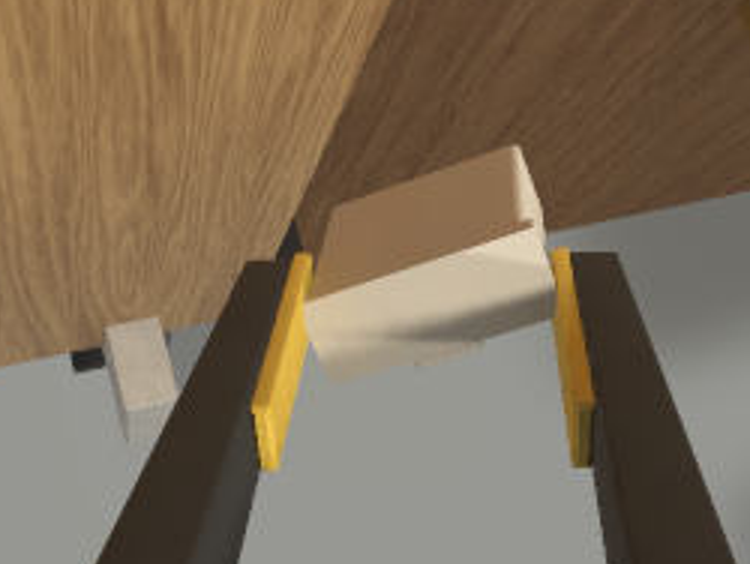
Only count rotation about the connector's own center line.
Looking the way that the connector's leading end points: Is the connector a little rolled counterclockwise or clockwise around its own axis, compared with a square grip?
counterclockwise

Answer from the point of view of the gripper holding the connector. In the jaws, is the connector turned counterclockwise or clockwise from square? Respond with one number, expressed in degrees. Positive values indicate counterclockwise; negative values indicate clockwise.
19
